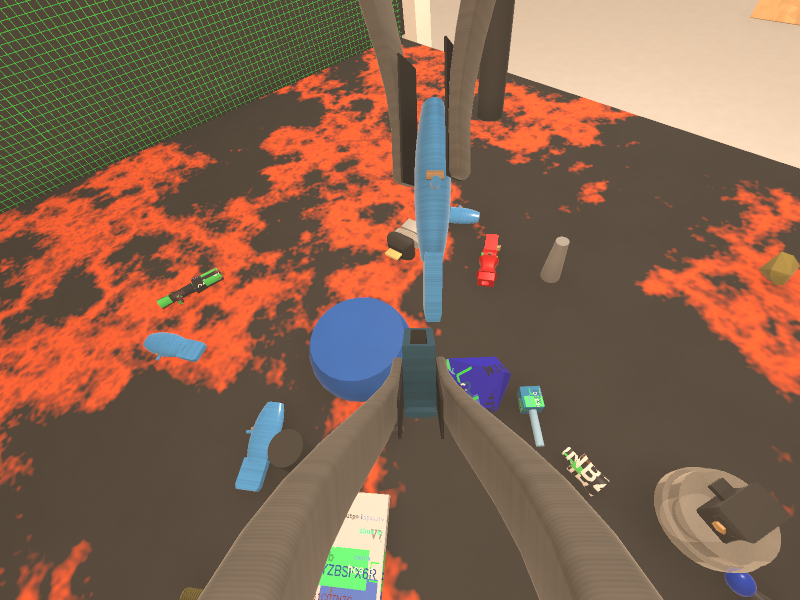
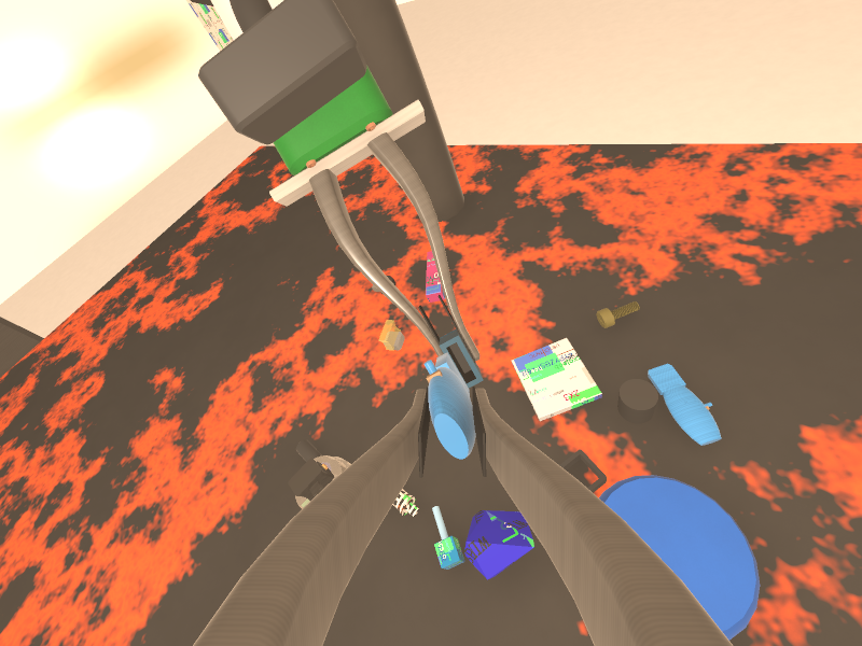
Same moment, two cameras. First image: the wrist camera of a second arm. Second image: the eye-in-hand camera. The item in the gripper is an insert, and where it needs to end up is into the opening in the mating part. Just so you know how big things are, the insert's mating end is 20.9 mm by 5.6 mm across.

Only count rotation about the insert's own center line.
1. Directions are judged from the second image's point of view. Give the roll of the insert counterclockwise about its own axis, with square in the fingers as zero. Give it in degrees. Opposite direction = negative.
28
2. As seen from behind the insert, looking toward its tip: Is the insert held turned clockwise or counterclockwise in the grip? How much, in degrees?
Counterclockwise, 28°
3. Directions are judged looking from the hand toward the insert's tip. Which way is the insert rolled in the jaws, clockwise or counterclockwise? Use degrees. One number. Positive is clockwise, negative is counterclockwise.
-28
